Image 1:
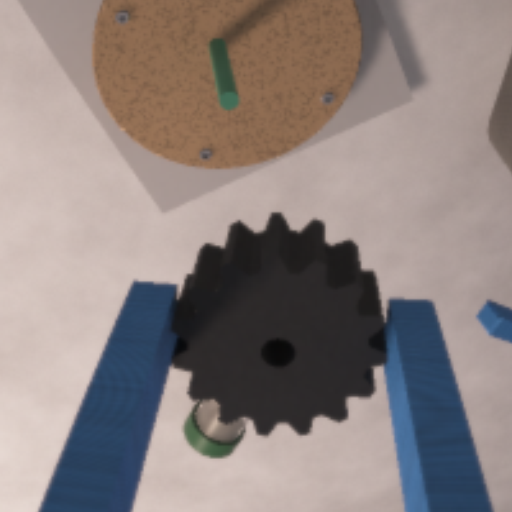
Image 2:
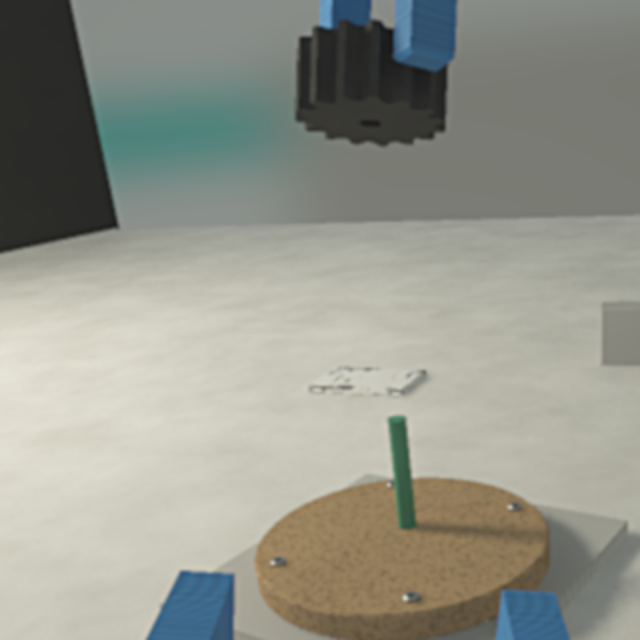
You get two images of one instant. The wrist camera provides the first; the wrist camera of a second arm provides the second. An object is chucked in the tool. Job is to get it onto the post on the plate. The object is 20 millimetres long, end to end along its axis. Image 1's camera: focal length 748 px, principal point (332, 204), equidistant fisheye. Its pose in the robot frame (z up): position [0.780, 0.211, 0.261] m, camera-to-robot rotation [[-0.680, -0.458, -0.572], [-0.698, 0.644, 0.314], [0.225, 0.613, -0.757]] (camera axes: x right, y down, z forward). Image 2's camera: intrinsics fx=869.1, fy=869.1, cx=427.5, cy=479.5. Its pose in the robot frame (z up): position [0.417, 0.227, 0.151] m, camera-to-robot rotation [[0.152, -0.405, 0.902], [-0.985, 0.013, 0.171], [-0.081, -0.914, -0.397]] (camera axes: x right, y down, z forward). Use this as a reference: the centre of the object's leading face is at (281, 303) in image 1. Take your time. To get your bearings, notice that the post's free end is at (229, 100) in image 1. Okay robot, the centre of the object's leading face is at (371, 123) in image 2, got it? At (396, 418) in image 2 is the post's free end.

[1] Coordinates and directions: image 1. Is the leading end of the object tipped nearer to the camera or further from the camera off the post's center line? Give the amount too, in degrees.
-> further, 18°
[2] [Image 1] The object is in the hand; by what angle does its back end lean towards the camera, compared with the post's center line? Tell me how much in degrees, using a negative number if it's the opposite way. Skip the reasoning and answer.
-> 18
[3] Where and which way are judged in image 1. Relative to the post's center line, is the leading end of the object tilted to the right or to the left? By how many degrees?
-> right, 9°
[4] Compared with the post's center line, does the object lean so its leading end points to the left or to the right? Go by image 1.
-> right
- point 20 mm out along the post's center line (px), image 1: (236, 134)
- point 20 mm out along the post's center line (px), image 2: (390, 360)
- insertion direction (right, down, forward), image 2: [0.08, 0.91, 0.40]
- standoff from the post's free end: 90.9 mm
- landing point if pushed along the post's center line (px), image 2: (400, 418)
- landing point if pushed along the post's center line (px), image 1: (232, 98)
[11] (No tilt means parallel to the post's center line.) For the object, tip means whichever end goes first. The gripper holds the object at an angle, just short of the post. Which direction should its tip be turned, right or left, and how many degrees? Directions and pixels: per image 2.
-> Right, 8 degrees
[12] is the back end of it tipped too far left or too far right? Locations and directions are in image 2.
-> right
